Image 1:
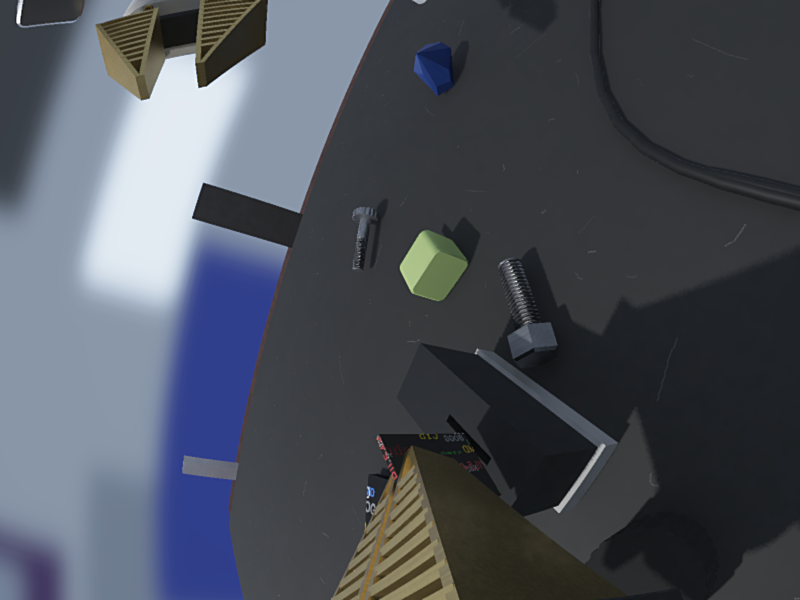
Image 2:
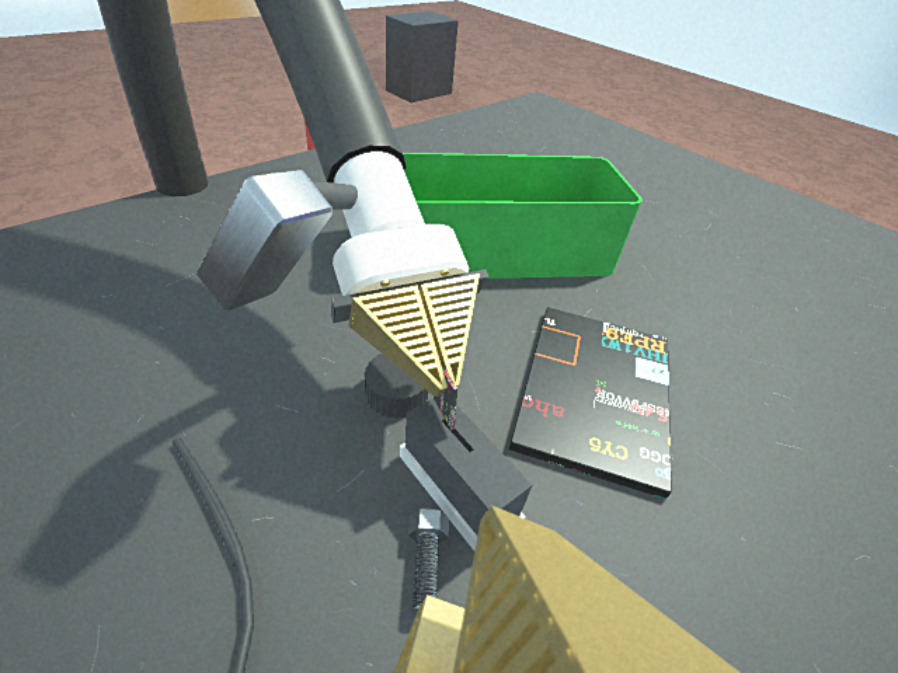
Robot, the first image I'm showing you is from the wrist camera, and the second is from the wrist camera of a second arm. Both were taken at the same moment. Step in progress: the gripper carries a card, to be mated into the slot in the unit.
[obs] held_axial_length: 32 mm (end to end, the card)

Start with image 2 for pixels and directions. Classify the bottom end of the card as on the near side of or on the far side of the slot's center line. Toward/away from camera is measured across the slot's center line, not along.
far side

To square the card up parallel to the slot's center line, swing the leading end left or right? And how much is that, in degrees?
left, 3°

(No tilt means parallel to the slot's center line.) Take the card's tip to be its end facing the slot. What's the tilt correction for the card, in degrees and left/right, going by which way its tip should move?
3° left

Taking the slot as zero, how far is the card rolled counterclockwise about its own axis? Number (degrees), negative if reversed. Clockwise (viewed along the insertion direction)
-14

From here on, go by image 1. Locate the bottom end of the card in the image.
(480, 464)

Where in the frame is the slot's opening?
(467, 438)

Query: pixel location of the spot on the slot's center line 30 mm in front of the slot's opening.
(390, 437)

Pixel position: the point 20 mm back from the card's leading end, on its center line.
(430, 470)

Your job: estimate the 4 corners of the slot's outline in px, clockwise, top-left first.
(449, 413), (491, 458), (486, 466), (446, 421)

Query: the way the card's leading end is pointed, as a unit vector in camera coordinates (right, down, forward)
[0.80, 0.22, 0.56]

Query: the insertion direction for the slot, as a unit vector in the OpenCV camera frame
[0.83, 0.23, 0.51]

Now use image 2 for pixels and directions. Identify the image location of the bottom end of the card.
(443, 413)

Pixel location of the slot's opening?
(457, 434)

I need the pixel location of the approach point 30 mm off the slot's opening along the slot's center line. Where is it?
(463, 400)

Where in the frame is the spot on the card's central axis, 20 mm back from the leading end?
(445, 389)

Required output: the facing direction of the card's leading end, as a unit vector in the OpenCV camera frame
[-0.04, 0.75, 0.66]

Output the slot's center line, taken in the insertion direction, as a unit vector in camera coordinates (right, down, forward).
[-0.09, 0.72, 0.69]

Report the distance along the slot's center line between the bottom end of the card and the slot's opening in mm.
4.4 mm

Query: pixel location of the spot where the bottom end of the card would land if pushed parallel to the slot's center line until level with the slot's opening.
(443, 418)

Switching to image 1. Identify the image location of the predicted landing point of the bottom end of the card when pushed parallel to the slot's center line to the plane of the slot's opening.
(489, 463)

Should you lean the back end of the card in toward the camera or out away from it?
away

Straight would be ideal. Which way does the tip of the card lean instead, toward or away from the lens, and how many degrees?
Away from the lens, 3°
